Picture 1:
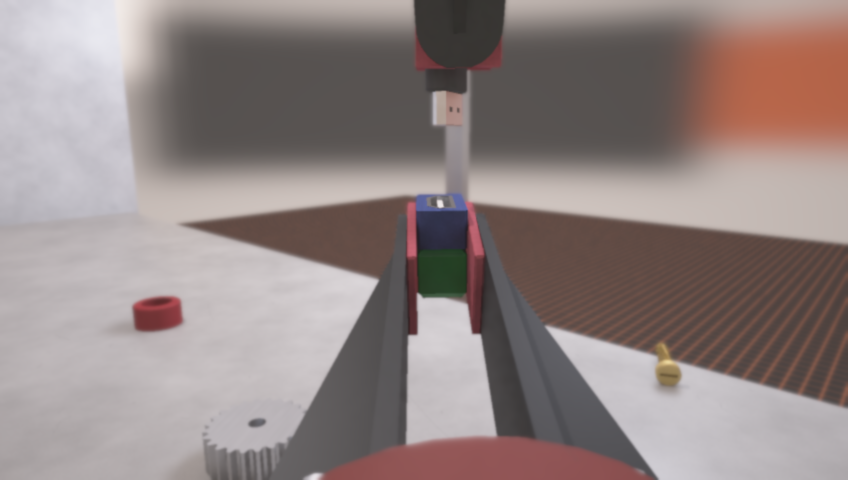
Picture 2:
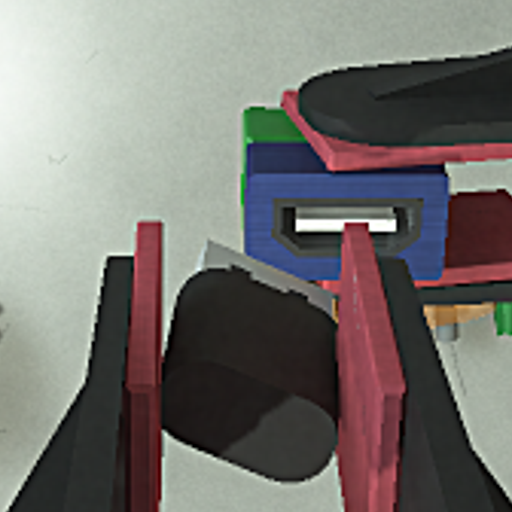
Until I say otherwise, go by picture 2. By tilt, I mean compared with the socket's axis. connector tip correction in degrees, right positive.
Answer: -5
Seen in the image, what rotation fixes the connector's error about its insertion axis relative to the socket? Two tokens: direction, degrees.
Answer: anticlockwise 23
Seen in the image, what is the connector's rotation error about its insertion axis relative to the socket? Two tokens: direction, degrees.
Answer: clockwise 23
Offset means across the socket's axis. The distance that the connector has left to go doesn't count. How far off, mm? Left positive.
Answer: 9.8 mm
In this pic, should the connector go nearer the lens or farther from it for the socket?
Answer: Farther
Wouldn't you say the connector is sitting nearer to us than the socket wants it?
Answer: Yes
